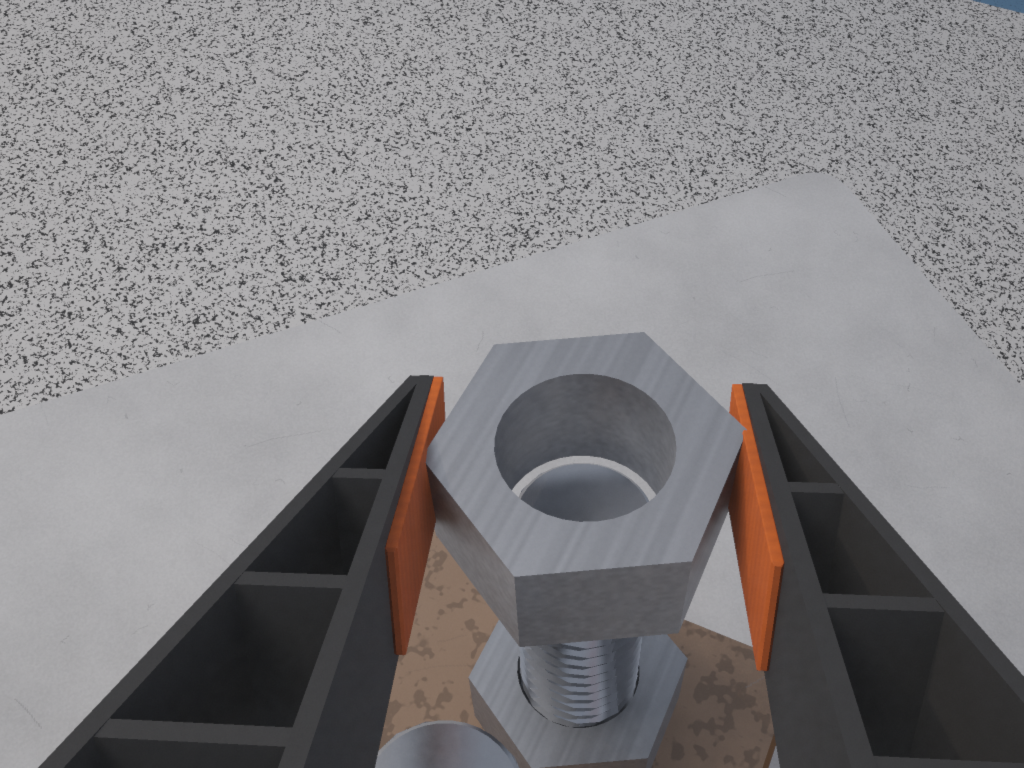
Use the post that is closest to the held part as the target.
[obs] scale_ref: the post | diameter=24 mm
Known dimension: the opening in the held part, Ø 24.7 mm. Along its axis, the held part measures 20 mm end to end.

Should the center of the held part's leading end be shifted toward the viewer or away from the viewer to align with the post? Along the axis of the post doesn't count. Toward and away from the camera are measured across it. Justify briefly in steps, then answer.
Leading end at x=582, y=522, post at x=583, y=519
Gap along the axis ≈ 8.0 mm
Pushed straight on, it lands at x=581, y=549
Its miss has a component of 30.1 px toward the viewer
Scale that way ≈ 5.48 px/mm
Offset = 30.1 / 5.48 = 5.5 mm
Answer: Away
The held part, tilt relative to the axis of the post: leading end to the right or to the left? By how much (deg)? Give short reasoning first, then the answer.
Leading end at x=582, y=522
20 mm back along its center line: x=584, y=445
If it were straight, that would be at x=585, y=445
The difference has a component of 0.7 px to the left
At about 7.37 px/mm, that's 0.7 / 7.37 = 0.1 mm
Its tail end leans asin(0.1 / 20) = 0° that way
Answer: 0 degrees
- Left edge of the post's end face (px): x=515, y=516
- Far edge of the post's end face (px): x=585, y=463
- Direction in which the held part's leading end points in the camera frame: [0.04, 0.63, 0.78]
